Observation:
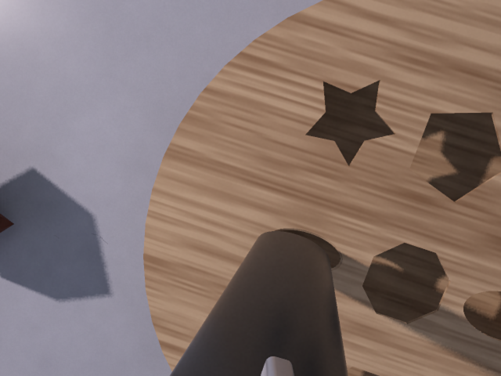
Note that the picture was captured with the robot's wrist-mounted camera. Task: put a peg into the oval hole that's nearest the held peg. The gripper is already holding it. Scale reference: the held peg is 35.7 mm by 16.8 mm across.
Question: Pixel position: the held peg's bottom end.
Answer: [292, 251]
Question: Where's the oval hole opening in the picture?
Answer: [304, 250]
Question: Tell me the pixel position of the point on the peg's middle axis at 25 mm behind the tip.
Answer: [289, 267]
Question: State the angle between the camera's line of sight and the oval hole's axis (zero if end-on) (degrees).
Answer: 17
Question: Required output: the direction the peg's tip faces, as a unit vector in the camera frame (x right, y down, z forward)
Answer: [0.15, -0.11, 0.98]
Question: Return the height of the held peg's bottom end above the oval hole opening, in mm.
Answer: 8
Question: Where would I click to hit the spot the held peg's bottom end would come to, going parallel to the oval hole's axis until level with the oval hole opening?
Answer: [292, 247]
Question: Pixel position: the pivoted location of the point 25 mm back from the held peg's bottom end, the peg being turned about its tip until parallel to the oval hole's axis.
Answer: [293, 269]
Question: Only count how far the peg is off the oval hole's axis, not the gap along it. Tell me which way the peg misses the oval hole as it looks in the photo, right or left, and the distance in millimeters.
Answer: Left, 6 millimeters
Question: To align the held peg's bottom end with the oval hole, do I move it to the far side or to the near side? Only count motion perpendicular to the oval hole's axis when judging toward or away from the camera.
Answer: Far side
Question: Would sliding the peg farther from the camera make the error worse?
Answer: No
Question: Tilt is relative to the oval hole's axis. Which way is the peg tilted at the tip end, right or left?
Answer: Right
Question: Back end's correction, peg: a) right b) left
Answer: a
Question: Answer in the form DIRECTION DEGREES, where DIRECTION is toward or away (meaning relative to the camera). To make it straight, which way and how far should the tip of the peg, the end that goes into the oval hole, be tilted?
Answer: toward 2
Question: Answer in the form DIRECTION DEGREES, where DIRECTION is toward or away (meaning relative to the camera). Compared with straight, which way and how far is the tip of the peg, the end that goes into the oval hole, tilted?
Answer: away 2
